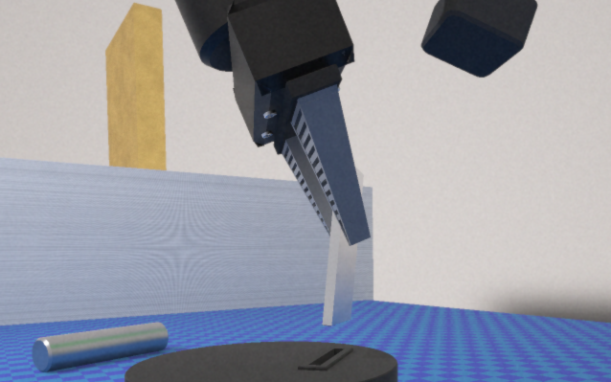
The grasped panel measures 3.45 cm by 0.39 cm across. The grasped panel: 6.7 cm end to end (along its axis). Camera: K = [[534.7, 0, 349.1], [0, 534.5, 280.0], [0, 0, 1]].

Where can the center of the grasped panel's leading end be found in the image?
[337, 322]

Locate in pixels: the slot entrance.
[327, 356]

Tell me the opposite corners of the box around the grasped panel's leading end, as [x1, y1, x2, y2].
[322, 318, 350, 326]

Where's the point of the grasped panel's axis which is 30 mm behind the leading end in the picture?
[343, 252]

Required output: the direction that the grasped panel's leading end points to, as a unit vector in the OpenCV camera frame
[-0.09, 1.00, 0.02]

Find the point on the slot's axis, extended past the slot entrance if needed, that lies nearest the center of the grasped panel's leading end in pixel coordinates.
[327, 328]

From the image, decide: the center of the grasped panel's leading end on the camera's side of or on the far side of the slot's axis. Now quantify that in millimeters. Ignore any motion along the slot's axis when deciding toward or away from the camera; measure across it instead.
far side, 19.0 mm

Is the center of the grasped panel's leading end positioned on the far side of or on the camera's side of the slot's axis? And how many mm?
far side, 19.0 mm

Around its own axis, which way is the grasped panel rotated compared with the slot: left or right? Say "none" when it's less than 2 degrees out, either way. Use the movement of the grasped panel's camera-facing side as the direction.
none

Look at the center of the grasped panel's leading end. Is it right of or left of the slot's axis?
right

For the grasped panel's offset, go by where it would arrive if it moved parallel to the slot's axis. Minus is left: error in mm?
4.2 mm

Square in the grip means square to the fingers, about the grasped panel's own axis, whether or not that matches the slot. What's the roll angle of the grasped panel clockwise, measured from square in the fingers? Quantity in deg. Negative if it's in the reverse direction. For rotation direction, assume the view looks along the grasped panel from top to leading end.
+23
